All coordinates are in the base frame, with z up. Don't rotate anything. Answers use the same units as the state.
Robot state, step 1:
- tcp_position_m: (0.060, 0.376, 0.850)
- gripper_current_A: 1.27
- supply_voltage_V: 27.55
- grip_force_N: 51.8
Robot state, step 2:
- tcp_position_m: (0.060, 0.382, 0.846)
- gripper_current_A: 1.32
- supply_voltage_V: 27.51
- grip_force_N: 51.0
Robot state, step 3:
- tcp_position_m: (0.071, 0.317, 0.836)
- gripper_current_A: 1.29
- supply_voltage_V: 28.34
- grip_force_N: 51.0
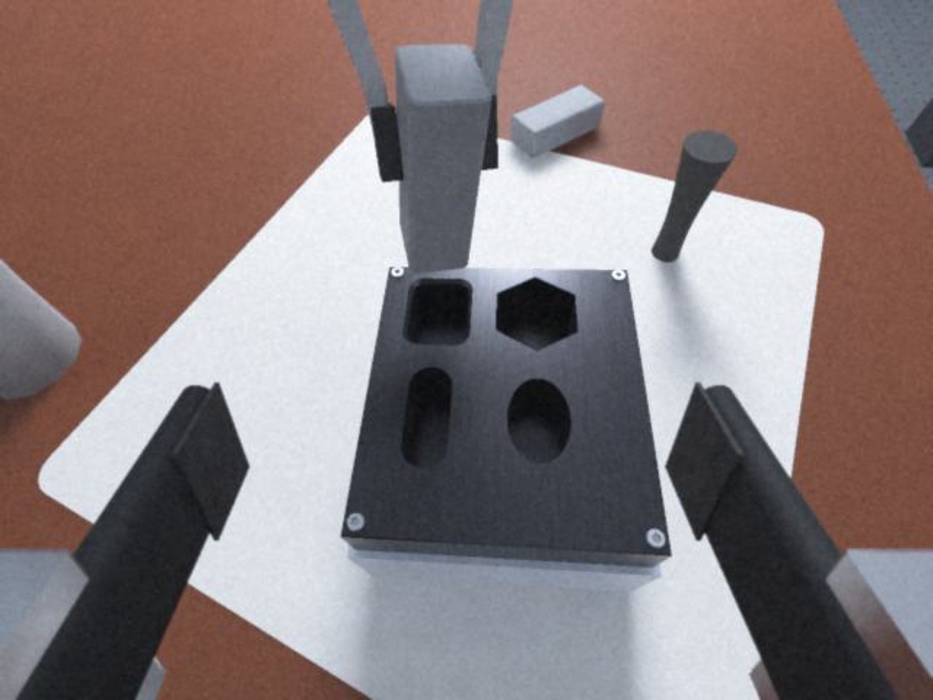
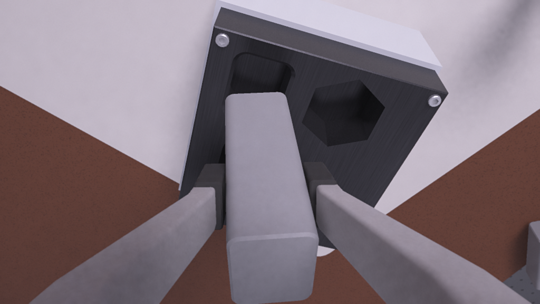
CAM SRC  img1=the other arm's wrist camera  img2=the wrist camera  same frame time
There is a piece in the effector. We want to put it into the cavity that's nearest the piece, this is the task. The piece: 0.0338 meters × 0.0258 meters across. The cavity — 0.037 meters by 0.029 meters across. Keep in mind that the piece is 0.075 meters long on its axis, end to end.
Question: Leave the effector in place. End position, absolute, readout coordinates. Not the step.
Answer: (0.071, 0.317, 0.836)
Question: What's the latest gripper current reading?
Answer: 1.29 A
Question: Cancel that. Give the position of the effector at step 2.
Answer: (0.060, 0.382, 0.846)
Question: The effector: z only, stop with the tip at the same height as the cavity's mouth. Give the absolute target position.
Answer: (0.071, 0.317, 0.796)
